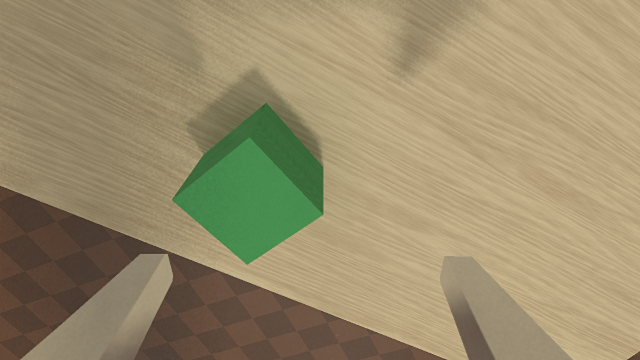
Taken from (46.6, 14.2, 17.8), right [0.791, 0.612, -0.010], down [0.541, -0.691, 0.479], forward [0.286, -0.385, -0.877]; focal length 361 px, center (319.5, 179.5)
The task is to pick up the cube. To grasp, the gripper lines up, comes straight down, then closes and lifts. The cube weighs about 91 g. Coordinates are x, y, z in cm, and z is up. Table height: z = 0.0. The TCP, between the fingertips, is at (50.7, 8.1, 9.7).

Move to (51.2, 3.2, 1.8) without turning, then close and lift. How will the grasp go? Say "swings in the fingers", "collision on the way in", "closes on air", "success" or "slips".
slips
